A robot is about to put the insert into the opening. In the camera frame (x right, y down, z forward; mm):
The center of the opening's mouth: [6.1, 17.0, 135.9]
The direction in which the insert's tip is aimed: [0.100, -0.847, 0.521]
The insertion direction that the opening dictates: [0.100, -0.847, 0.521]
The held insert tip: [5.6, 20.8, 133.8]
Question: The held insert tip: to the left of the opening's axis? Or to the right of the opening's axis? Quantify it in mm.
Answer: 0 mm

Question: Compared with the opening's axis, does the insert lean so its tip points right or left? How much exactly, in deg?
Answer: 0°

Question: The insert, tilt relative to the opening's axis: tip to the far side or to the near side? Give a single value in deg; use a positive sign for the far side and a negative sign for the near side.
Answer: 0
